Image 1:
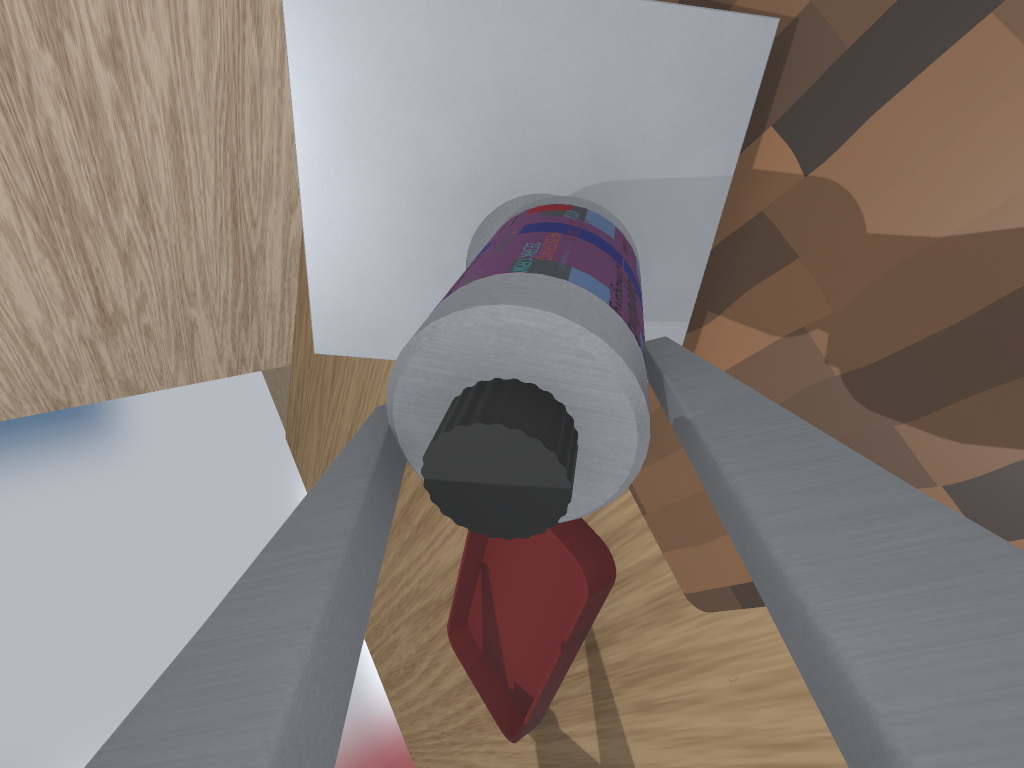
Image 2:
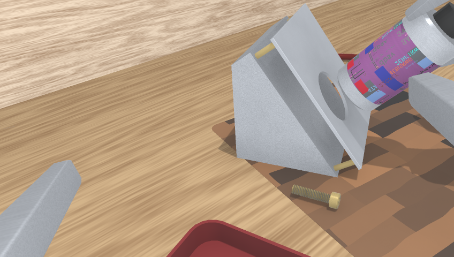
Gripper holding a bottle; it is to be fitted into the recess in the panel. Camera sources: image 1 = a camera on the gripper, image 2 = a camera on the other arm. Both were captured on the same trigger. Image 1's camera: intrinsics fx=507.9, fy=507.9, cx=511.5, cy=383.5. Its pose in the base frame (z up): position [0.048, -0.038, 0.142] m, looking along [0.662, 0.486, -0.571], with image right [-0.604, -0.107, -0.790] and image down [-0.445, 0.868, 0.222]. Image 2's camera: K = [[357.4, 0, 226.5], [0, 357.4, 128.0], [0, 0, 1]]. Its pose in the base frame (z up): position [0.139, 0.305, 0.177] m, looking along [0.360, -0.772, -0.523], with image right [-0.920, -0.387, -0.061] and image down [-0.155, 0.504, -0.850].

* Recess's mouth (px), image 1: [538, 269]
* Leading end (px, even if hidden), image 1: [562, 273]
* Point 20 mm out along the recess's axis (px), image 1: [543, 289]
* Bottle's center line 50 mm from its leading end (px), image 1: [537, 350]
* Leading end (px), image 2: [354, 90]
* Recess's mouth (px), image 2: [333, 95]
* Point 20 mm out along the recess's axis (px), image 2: [354, 85]
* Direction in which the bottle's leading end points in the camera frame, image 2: [-0.55, 0.49, 0.68]
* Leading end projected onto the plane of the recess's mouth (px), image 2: [337, 98]
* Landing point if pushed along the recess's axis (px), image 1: [556, 258]
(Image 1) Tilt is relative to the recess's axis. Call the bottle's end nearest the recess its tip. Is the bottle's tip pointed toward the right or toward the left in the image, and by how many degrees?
Toward the right, 12°
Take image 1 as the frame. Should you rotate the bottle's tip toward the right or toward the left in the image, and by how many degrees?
Toward the left, 12°
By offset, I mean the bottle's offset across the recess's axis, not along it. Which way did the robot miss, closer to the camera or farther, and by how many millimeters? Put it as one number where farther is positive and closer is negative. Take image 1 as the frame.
-1.8 mm
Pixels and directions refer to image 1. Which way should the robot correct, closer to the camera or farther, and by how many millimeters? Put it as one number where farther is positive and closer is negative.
+1.8 mm
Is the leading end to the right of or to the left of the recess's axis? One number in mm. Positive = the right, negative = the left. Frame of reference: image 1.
6.8
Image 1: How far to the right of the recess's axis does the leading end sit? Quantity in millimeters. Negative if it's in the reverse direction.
6.8
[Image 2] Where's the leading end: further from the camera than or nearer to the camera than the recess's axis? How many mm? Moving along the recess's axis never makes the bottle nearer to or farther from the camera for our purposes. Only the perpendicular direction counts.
Further, 6.0 mm
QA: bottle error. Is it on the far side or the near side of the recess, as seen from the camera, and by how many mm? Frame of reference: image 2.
Far side, 6.0 mm
